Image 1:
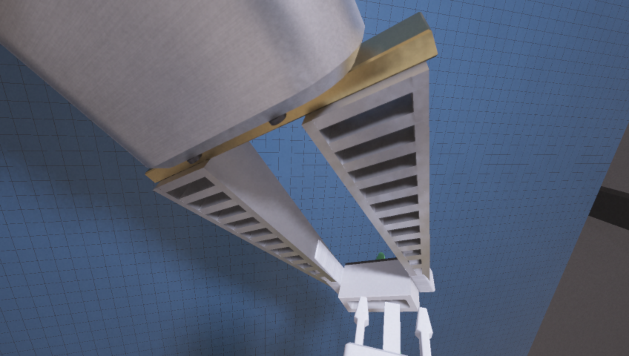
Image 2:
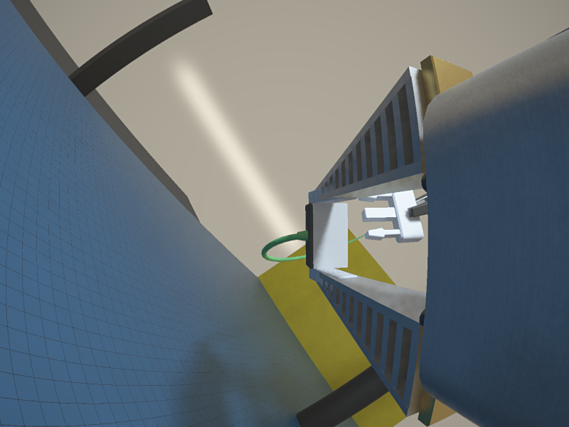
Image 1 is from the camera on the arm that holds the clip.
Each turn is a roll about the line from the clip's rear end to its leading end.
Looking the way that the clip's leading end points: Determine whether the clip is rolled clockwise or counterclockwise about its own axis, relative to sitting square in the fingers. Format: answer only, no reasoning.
clockwise
